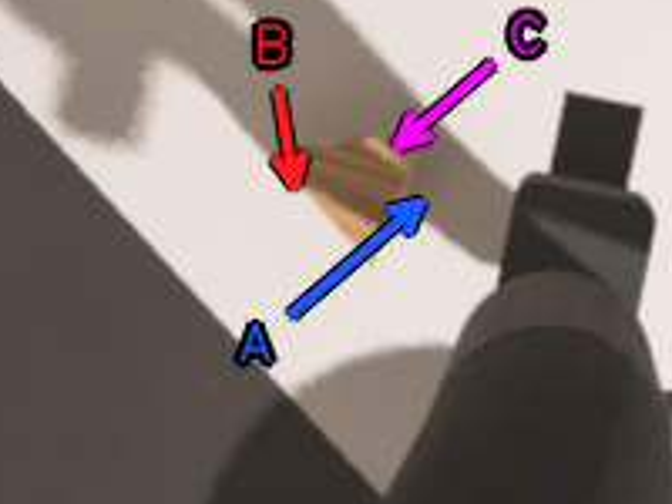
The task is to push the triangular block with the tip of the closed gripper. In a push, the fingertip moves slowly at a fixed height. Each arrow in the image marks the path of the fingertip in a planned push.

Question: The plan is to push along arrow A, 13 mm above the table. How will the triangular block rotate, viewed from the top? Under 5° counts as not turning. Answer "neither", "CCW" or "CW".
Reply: CCW
